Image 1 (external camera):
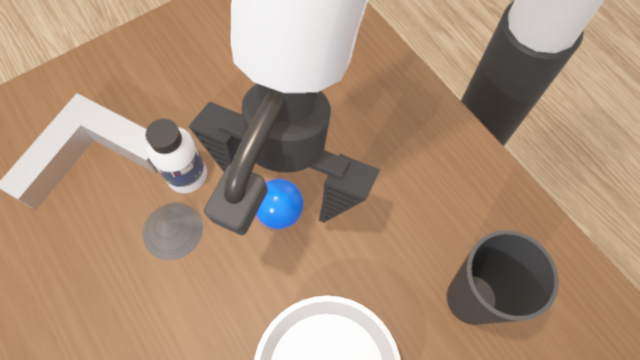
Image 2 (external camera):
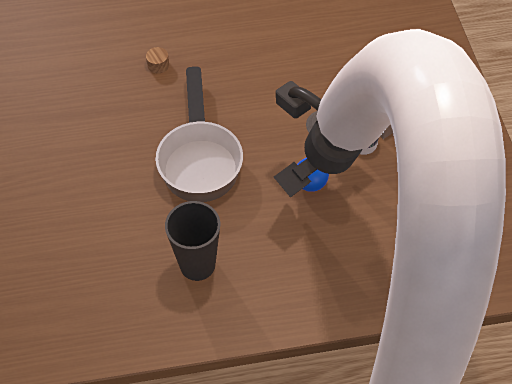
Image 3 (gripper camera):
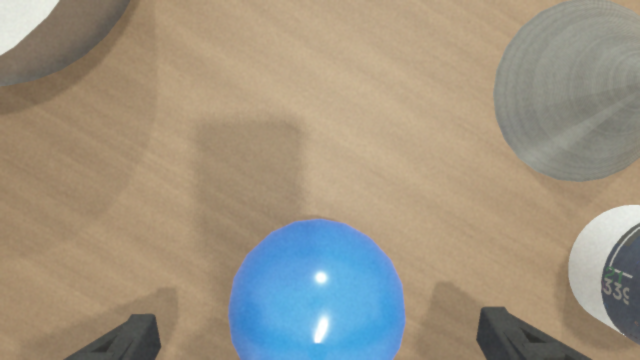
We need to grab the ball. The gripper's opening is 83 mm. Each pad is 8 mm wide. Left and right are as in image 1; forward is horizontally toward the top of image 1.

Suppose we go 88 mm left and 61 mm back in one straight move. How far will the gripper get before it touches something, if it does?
About 30 mm
